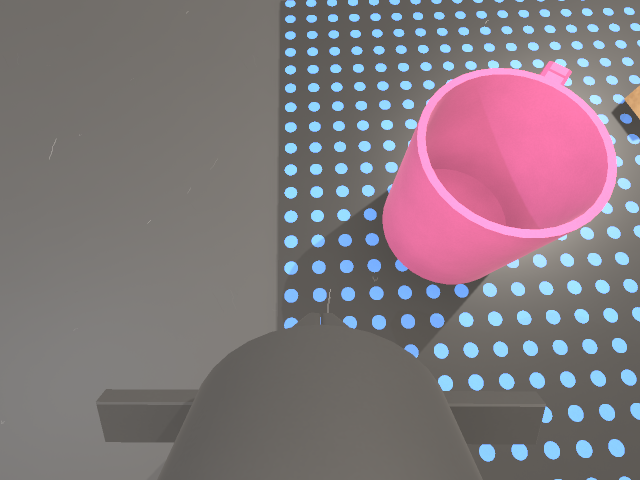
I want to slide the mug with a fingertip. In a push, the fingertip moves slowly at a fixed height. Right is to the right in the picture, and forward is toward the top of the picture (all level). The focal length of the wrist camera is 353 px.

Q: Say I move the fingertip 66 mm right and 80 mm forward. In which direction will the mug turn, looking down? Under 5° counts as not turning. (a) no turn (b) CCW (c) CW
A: c

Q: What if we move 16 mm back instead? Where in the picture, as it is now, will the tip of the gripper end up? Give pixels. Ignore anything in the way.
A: (320, 358)

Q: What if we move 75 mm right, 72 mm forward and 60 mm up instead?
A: (539, 90)
